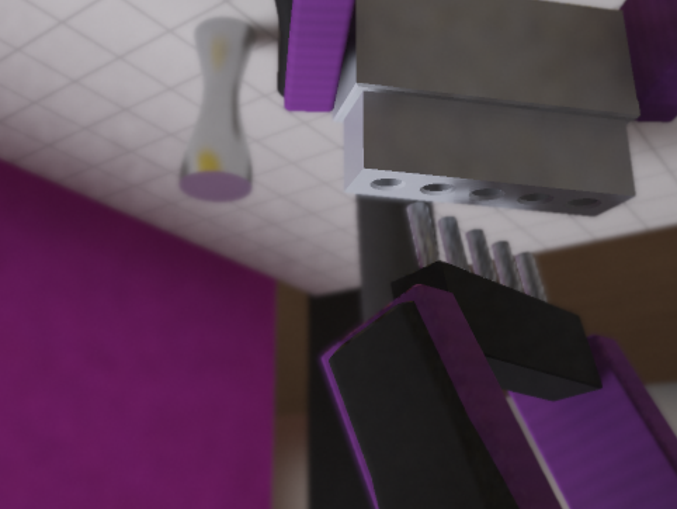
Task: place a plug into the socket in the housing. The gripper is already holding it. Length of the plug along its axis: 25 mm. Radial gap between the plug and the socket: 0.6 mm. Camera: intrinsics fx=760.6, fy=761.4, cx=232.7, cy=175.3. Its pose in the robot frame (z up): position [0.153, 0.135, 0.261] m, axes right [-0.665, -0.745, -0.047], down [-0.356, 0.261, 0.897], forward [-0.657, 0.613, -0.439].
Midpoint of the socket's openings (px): [486, 194]
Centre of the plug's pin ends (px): [474, 232]
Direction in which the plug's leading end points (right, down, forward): [-0.07, -0.85, 0.51]
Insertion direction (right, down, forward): [0.05, -0.93, 0.35]
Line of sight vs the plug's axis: 66°
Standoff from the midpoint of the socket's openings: 3 mm
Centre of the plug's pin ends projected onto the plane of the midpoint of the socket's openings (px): [473, 214]
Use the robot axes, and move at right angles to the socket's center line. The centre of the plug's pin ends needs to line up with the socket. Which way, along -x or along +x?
+x
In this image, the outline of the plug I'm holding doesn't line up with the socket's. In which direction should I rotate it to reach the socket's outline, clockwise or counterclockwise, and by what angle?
Counterclockwise, 34°.
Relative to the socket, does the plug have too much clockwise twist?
Yes.
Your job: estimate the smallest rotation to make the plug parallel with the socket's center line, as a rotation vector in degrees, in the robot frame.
[-12, -3, -1]
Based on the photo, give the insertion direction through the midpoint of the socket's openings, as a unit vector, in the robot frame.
[0.06, -0.07, -1.00]
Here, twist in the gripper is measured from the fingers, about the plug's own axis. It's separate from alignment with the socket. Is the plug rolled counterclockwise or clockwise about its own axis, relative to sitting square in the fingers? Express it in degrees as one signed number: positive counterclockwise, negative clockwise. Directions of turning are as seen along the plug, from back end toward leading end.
0
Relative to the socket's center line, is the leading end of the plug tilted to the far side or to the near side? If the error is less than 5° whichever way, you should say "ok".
Far side
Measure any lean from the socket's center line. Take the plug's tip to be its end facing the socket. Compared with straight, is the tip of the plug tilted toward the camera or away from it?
The tip is tilted 8° away from the camera.
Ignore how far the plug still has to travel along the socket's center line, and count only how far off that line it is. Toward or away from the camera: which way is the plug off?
Away from the camera
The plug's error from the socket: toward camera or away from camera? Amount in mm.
Away from camera, 10 mm.
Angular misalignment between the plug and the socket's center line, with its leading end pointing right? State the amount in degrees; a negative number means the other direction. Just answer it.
-10
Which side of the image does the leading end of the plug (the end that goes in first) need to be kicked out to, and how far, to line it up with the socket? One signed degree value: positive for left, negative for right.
-10°
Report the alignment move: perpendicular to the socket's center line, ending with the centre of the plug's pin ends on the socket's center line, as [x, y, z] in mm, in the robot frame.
[8.2, -6.1, 0.9]
